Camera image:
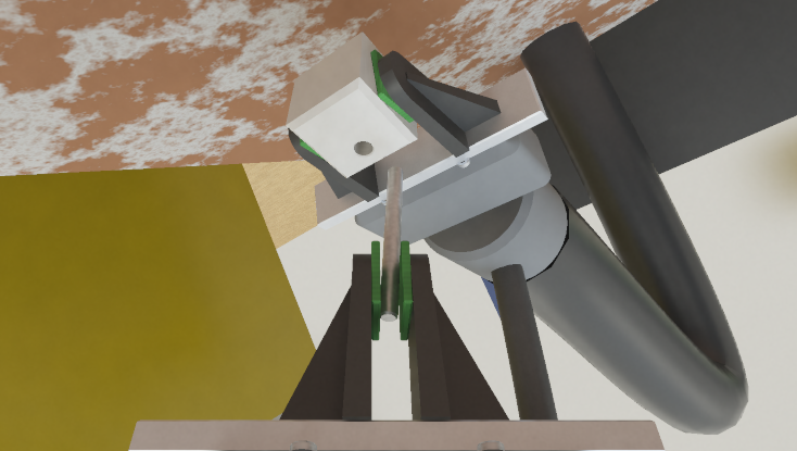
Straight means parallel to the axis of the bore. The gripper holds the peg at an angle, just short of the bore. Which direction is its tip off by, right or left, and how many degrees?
Right, 2 degrees

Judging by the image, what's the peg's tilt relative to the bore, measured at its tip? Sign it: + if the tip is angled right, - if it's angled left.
2°

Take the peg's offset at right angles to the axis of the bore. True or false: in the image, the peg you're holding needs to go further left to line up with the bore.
True
